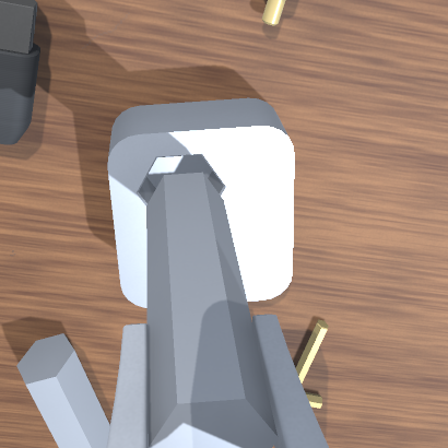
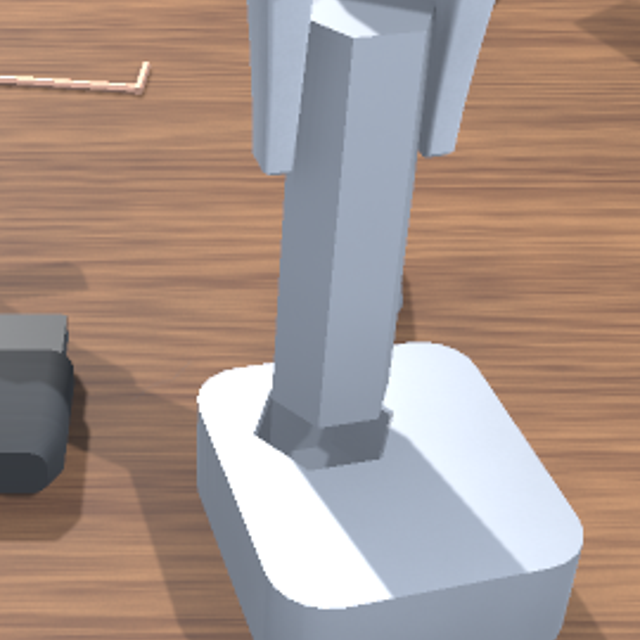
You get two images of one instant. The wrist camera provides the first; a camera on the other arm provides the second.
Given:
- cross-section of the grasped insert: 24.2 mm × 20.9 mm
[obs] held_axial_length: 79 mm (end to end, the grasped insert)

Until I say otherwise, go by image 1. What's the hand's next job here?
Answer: It's lined up and straight, so guide it straight in.
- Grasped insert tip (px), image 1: (185, 203)
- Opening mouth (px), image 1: (181, 190)
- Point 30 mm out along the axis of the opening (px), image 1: (187, 248)
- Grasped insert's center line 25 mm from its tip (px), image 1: (191, 254)
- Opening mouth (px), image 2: (324, 423)
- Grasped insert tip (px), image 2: (330, 389)
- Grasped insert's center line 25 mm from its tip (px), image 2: (340, 284)
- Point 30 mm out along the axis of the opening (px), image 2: (335, 299)
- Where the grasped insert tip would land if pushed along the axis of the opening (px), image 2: (327, 421)
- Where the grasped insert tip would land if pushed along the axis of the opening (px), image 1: (183, 189)
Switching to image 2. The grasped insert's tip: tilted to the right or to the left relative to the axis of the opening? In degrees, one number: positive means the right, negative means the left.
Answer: 0
